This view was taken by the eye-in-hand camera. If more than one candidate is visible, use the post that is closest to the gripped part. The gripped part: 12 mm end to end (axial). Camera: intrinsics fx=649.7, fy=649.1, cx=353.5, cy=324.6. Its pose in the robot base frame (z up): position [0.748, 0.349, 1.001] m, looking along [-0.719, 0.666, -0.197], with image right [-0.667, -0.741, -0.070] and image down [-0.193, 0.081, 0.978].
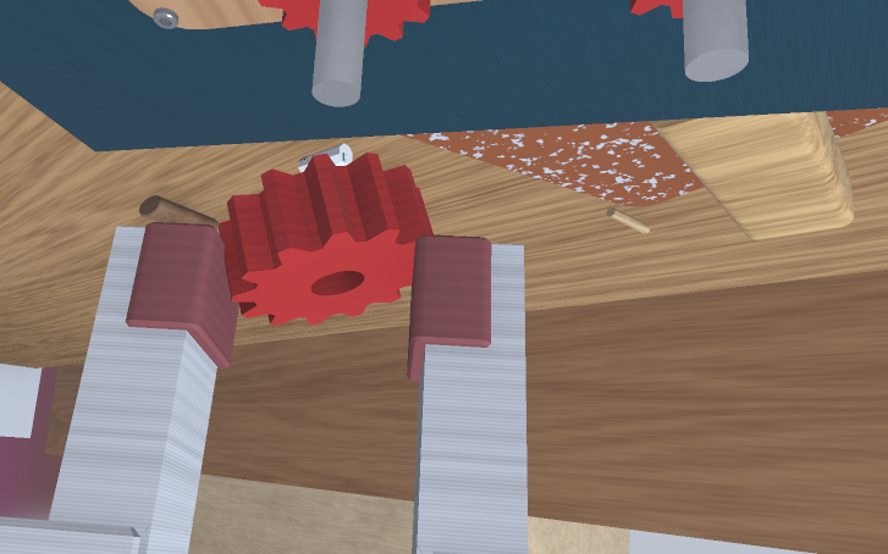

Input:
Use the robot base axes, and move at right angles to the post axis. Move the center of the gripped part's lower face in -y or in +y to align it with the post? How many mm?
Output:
-y, 1 mm

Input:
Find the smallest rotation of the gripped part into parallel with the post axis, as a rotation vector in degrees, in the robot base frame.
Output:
[-18, 5, 0]

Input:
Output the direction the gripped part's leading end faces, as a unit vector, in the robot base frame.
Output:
[0.09, 0.31, -0.94]

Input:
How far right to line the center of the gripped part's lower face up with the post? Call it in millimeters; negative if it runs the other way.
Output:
1

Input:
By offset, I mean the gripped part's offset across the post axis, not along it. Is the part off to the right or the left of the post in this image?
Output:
The left

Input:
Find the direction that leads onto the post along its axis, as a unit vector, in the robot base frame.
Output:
[0.00, 0.00, -1.00]

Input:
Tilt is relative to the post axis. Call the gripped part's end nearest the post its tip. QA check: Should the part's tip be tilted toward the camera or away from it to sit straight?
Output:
The tip should be tilted 10° toward the camera.

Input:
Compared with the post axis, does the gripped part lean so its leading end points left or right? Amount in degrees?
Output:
left, 16°

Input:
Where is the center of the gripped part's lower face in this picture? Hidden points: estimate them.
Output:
[320, 214]

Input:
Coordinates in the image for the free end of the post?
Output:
[336, 94]

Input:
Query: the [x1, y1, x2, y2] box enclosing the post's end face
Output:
[312, 80, 360, 106]

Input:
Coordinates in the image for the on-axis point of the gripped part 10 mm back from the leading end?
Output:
[335, 273]

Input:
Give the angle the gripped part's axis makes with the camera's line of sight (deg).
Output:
61°

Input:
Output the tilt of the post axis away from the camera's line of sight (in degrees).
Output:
59°

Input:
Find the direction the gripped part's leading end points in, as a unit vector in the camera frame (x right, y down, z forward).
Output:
[-0.23, -0.92, 0.33]

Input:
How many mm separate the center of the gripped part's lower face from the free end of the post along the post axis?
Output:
20 mm

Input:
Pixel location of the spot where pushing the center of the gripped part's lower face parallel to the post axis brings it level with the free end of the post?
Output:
[330, 95]
